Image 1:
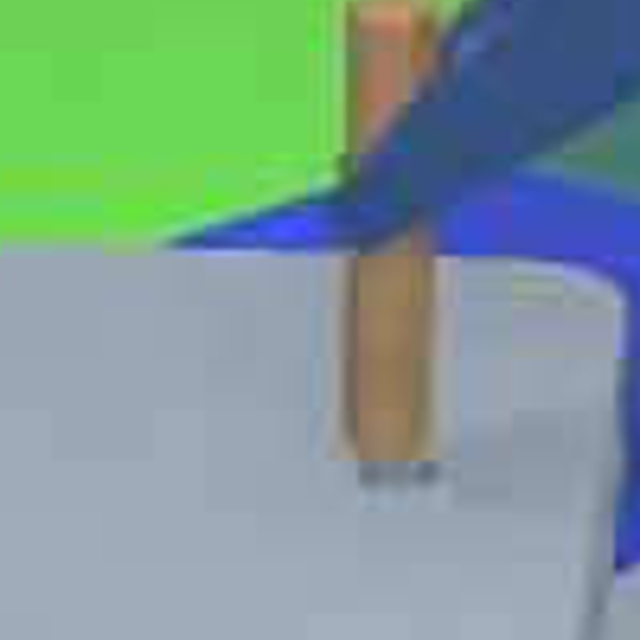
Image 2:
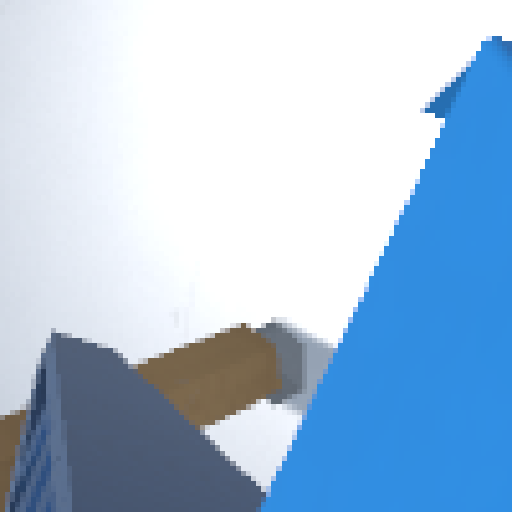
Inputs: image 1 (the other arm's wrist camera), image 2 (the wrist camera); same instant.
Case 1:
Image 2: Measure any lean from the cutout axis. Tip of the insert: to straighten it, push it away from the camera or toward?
Away
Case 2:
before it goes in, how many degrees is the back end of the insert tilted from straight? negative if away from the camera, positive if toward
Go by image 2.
-3°
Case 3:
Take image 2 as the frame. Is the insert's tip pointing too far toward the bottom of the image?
No
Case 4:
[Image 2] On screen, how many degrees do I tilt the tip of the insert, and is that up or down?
6°, down
